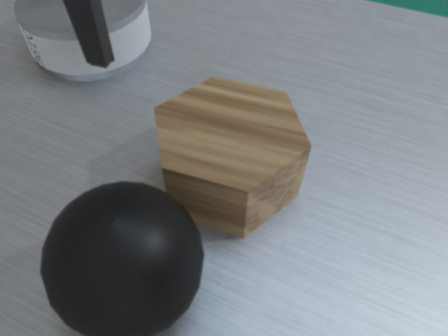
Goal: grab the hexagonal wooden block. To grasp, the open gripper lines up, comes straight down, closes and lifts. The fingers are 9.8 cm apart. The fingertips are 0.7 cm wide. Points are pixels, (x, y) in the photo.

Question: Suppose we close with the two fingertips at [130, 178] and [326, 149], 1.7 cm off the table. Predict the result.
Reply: It's held firmly, and lifts cleanly.
